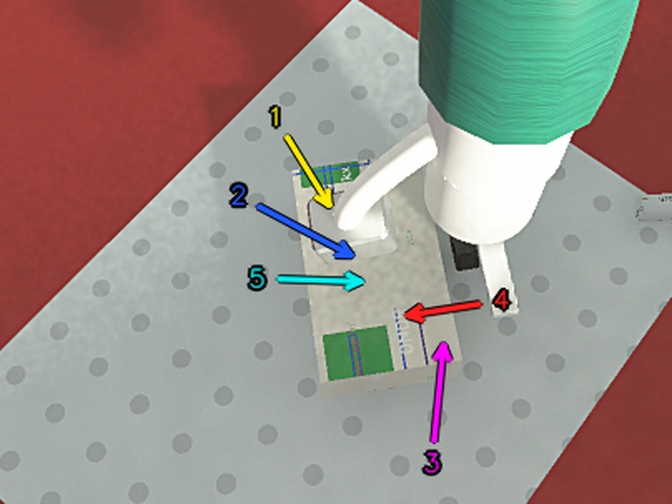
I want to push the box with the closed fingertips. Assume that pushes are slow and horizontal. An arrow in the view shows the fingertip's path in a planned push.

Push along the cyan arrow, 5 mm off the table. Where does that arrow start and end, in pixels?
From (279, 278) to (360, 281)

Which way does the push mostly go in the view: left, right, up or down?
right

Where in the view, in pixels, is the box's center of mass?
(373, 273)

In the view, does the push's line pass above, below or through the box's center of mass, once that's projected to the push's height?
Through it

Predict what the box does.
It slides along with almost no turn.
